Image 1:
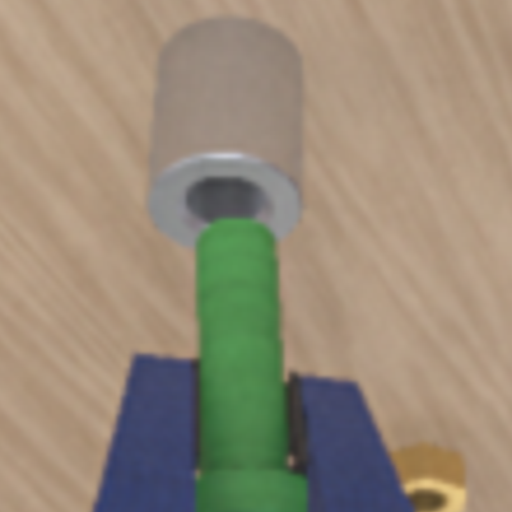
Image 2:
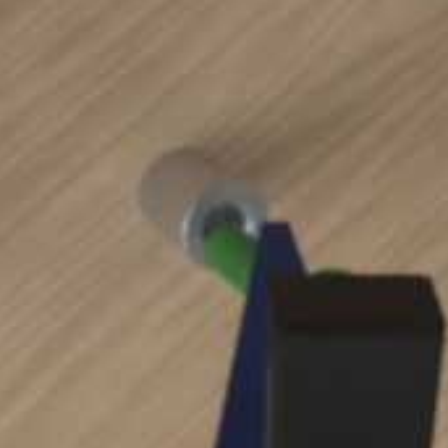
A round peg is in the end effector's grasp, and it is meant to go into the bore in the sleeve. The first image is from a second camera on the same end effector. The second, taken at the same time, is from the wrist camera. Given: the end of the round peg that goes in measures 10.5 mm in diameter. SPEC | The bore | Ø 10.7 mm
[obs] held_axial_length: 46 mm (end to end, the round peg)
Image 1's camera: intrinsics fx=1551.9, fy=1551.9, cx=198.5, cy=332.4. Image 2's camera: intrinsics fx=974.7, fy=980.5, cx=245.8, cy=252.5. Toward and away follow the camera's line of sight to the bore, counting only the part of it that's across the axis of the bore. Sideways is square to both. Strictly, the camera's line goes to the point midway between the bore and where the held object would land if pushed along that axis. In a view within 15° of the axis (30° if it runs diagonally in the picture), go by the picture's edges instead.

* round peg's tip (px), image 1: [236, 244]
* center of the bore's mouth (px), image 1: [224, 208]
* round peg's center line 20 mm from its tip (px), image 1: [240, 370]
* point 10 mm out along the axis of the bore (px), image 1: [222, 266]
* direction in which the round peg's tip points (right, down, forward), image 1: [-0.01, -0.80, 0.60]
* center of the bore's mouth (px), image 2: [227, 228]
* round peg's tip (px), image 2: [226, 247]
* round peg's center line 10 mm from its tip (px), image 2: [246, 264]
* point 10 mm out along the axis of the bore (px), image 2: [248, 245]
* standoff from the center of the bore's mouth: 10.6 mm
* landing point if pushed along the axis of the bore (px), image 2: [204, 229]
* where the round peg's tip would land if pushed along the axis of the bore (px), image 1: [238, 182]

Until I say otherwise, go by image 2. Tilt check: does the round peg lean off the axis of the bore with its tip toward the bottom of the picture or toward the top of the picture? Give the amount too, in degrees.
0°

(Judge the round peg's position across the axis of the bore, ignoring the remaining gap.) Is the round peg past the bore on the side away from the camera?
No
